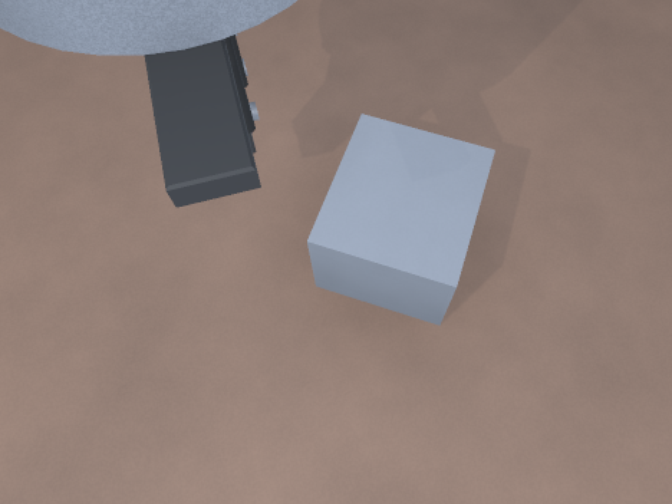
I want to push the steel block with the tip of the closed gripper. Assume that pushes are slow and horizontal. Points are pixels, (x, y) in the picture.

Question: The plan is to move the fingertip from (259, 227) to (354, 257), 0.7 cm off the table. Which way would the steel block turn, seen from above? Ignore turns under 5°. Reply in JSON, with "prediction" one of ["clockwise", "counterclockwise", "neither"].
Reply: {"prediction": "counterclockwise"}
